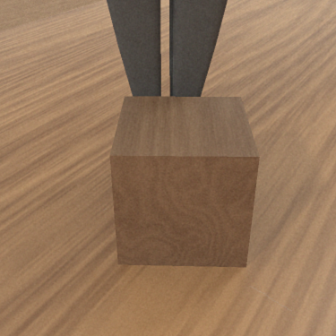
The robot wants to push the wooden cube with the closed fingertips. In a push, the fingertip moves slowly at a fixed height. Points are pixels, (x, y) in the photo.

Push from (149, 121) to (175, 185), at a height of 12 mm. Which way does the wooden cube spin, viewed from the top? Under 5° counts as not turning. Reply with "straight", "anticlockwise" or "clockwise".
straight
